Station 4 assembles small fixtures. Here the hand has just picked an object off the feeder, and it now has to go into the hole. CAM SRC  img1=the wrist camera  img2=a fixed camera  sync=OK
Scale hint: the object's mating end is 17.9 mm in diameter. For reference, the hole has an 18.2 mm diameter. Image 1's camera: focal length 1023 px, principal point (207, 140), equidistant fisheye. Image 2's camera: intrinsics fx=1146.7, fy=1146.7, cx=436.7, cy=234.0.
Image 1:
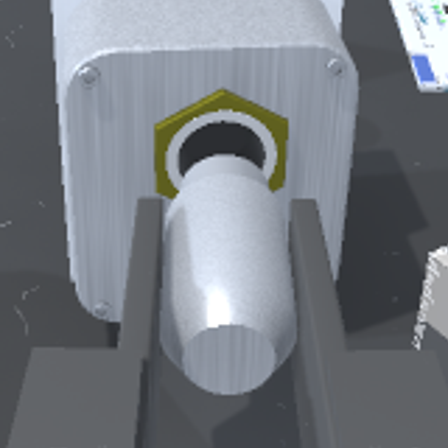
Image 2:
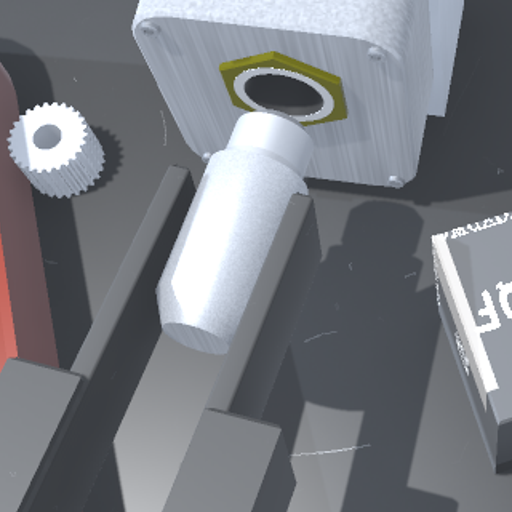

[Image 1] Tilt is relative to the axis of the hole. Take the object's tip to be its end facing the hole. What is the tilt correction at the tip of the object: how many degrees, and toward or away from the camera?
5° toward the camera

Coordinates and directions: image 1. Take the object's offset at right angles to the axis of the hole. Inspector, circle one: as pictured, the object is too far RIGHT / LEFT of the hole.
Left

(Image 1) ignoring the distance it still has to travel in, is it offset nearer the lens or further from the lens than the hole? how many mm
further from the lens, 3 mm

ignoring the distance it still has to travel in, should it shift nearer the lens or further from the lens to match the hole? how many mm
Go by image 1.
nearer the lens, 3 mm

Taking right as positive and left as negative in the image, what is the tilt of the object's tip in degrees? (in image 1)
5°
